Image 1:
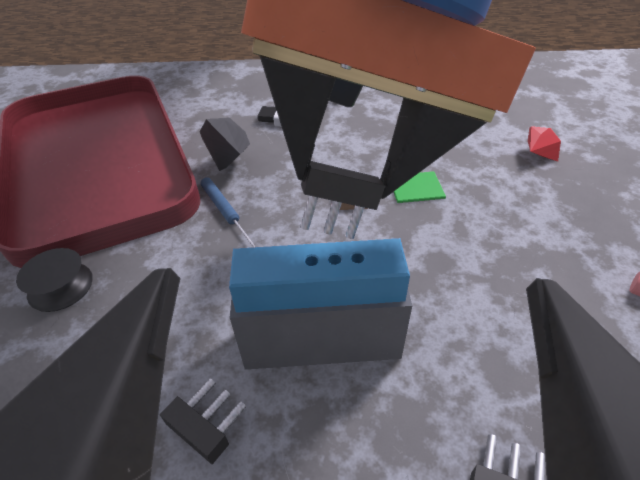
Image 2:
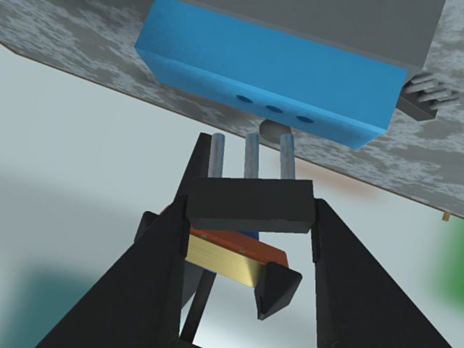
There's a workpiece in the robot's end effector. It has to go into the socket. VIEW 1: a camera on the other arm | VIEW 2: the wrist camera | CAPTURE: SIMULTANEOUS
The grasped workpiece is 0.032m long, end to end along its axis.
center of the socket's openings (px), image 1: (334, 258)
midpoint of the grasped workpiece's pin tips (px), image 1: (327, 232)
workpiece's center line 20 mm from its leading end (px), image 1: (338, 196)
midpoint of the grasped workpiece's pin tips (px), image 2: (252, 137)
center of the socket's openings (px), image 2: (273, 110)
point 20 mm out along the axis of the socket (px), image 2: (254, 159)
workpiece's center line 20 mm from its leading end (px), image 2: (250, 189)
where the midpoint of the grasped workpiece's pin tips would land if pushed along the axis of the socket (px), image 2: (265, 102)
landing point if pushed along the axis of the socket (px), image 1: (327, 250)
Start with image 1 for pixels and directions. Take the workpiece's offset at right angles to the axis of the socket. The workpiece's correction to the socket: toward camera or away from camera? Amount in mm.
Toward camera, 5.7 mm.
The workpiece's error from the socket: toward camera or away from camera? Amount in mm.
Away from camera, 5.7 mm.
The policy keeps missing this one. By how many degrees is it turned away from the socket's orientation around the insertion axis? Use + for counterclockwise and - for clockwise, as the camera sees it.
2°
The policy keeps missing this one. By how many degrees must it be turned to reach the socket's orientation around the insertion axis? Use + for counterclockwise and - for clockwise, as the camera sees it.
-2°
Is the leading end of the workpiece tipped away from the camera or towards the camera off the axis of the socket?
towards
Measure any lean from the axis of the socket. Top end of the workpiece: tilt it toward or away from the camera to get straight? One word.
toward
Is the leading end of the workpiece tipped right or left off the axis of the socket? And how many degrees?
17° left
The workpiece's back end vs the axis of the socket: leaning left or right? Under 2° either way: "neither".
right
